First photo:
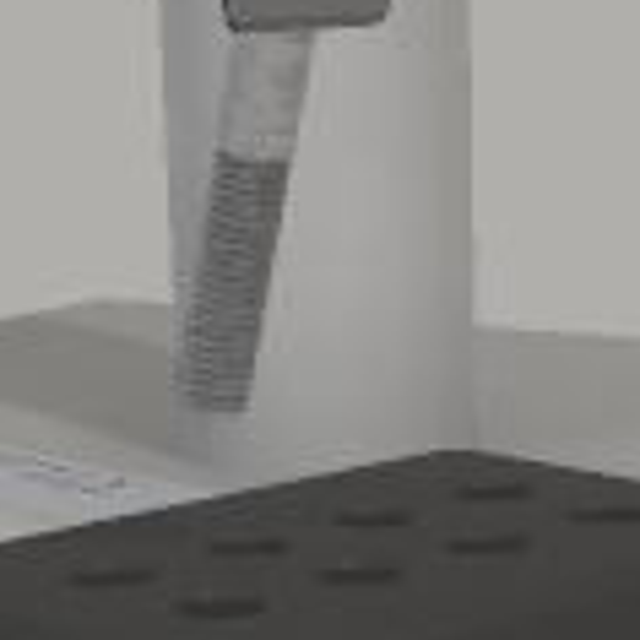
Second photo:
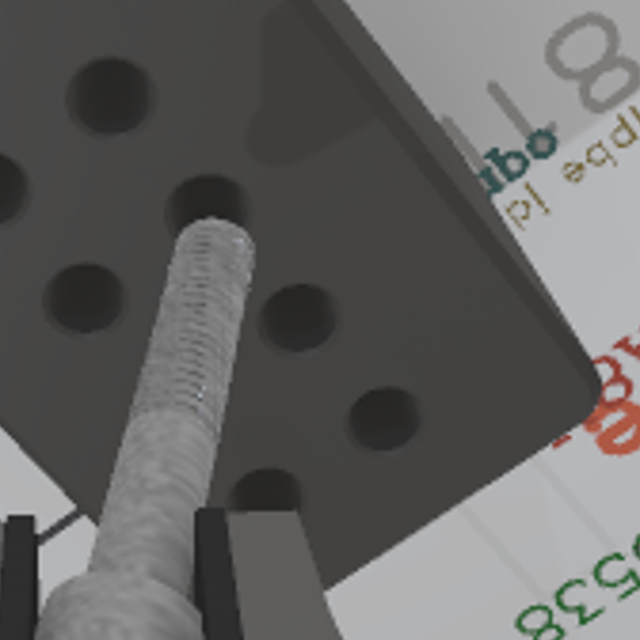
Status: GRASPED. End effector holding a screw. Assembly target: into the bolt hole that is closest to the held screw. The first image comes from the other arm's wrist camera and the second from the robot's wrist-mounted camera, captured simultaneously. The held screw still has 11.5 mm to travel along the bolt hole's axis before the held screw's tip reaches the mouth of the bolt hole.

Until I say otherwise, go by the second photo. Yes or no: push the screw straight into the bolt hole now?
No. Tilt the screw's tail end 14° right and 9° to the near side, pivoting on its tip. Move the screw 0.0025 m to the far side. Then guide it straight in.
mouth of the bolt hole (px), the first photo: [247, 545]
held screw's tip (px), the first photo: [210, 401]
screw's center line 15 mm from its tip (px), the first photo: [242, 216]
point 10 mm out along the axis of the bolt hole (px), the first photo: [242, 418]
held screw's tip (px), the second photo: [216, 248]
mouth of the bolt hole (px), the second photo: [208, 213]
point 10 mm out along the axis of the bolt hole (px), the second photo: [218, 268]
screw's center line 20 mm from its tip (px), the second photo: [170, 440]
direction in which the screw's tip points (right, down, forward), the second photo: [0.16, -0.49, 0.86]
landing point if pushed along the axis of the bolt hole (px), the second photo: [205, 186]
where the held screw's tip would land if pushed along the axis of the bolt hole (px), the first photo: [216, 547]

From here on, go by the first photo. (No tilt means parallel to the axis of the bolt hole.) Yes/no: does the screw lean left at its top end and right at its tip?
no

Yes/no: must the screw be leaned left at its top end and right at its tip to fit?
yes
